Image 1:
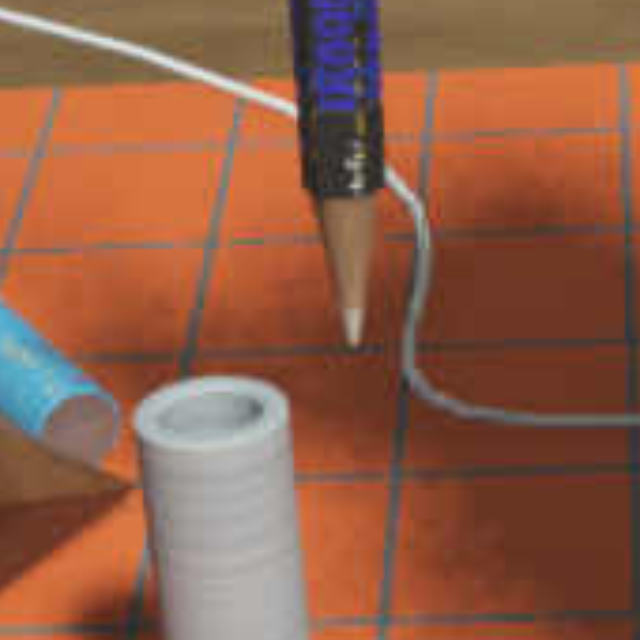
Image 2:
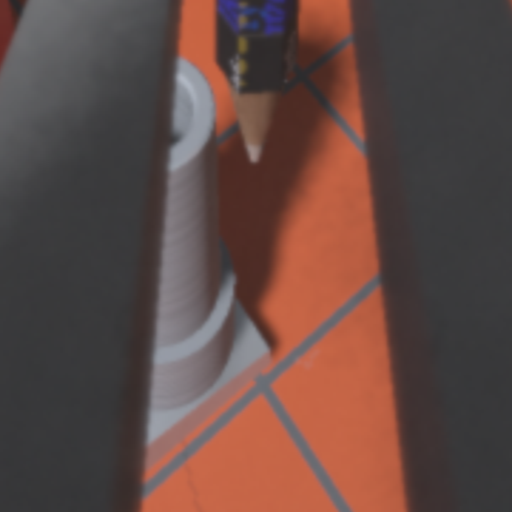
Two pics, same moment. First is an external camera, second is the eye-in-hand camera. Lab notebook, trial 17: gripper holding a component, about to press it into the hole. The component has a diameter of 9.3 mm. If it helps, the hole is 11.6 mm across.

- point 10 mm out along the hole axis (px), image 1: (200, 327)
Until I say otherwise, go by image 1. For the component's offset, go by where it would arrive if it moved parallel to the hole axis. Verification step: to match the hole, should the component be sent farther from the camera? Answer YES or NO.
NO
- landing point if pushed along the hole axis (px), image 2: (254, 183)
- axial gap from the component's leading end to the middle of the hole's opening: 5 mm
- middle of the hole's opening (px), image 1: (210, 409)
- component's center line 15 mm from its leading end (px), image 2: (256, 81)
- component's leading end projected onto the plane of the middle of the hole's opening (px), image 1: (356, 383)
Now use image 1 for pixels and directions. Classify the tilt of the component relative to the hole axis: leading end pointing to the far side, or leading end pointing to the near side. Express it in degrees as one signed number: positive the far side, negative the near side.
0.1
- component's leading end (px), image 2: (254, 158)
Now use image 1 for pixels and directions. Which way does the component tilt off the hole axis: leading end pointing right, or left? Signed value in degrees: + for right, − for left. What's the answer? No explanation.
-1.1
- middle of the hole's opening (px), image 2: (148, 108)
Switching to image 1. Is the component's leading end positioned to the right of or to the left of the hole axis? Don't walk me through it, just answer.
right
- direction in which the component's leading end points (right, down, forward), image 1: [0.04, 0.85, 0.52]
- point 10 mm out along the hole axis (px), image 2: (145, 58)
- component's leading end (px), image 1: (353, 343)
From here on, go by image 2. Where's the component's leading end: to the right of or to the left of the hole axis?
right
